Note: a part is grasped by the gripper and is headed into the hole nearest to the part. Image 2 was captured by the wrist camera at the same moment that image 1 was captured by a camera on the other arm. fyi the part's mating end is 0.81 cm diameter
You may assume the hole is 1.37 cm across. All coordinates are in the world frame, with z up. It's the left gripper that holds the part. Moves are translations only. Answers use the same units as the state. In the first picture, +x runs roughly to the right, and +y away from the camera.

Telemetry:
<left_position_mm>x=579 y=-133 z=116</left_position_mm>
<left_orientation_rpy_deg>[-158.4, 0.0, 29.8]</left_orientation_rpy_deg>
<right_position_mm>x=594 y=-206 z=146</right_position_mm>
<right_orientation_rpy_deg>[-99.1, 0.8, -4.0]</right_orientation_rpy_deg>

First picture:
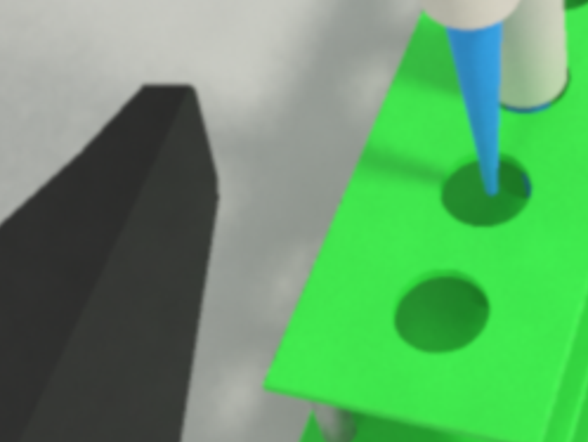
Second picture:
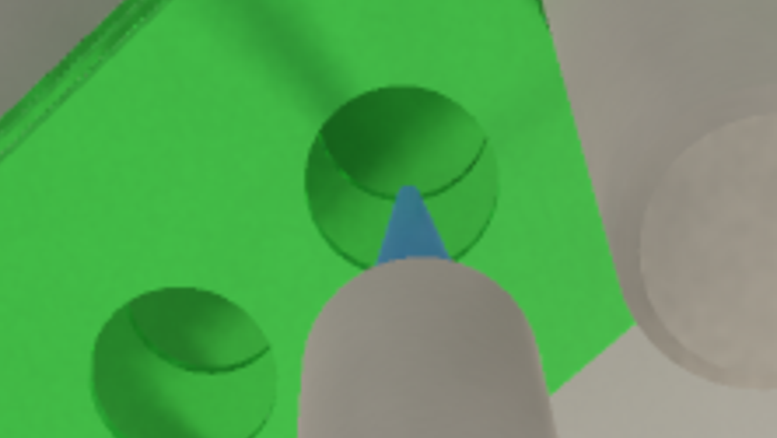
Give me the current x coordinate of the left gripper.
579 mm
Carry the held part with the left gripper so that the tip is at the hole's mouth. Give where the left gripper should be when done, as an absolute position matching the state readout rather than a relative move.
x=578 y=-132 z=116
